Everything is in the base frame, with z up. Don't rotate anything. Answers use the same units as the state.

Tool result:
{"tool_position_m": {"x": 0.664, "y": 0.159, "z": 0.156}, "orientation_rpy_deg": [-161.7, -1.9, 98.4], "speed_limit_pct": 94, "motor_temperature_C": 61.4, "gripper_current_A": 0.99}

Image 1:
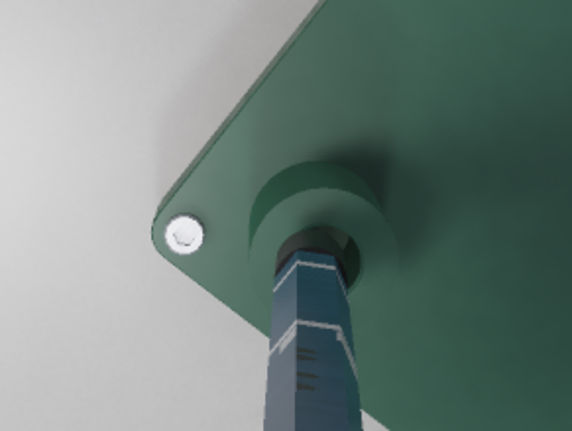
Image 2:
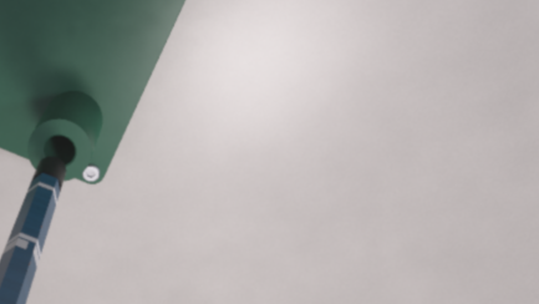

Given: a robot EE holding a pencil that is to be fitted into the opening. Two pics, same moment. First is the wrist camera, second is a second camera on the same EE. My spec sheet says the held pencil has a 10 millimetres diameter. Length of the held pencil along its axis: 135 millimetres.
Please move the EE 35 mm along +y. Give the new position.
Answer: {"x": 0.664, "y": 0.194, "z": 0.156}
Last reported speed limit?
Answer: 94%
